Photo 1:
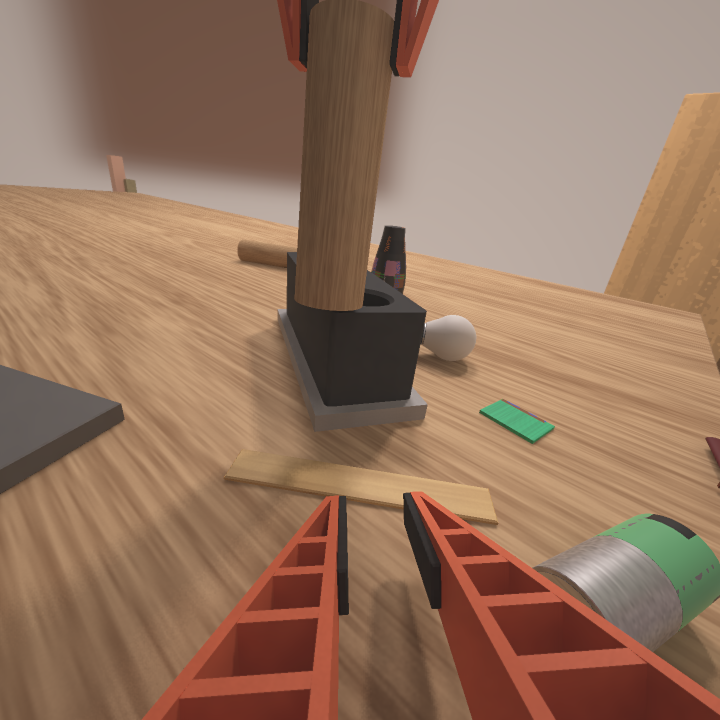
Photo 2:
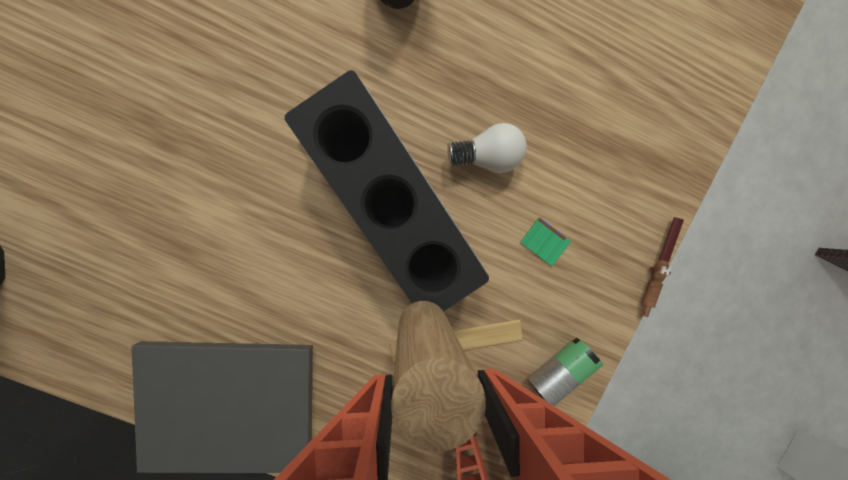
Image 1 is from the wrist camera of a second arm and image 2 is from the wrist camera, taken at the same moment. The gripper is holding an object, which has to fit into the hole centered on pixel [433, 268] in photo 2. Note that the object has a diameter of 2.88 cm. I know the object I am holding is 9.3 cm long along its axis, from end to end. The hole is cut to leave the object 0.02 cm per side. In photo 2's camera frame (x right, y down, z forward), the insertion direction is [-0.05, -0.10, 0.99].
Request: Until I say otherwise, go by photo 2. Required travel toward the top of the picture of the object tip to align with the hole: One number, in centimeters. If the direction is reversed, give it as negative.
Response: 3.28

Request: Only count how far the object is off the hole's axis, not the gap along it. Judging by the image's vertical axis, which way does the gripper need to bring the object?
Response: Up

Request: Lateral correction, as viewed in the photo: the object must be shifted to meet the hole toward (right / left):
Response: Right

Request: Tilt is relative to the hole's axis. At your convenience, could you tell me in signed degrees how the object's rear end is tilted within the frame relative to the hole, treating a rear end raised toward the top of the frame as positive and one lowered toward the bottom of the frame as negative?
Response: +4°

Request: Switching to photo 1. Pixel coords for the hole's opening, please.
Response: (362, 296)

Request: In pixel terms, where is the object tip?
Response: (328, 301)

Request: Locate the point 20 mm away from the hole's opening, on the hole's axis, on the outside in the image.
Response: (366, 256)

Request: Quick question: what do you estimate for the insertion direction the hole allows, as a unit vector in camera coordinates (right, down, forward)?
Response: [-0.10, 0.90, 0.43]

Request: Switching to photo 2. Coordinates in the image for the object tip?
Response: (423, 325)

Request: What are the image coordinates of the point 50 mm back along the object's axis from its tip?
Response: (429, 355)

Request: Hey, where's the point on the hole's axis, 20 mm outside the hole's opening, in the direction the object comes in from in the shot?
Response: (436, 274)

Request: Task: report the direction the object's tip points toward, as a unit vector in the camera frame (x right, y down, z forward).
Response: [-0.05, -0.02, 1.00]

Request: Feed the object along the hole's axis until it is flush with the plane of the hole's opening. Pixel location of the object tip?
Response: (422, 322)

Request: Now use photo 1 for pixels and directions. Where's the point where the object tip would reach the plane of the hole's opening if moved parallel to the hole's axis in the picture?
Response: (328, 311)

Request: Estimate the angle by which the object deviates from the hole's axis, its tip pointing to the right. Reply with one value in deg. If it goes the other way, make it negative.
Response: -1
